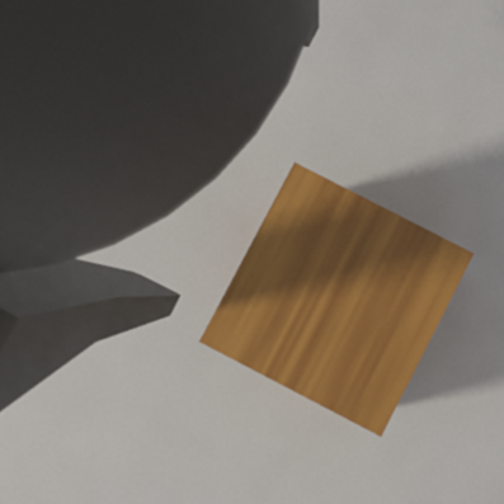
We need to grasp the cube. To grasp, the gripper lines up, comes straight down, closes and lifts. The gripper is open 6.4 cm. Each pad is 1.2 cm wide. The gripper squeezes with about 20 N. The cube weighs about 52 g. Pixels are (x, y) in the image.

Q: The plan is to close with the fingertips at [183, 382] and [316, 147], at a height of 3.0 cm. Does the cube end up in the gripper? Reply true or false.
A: true
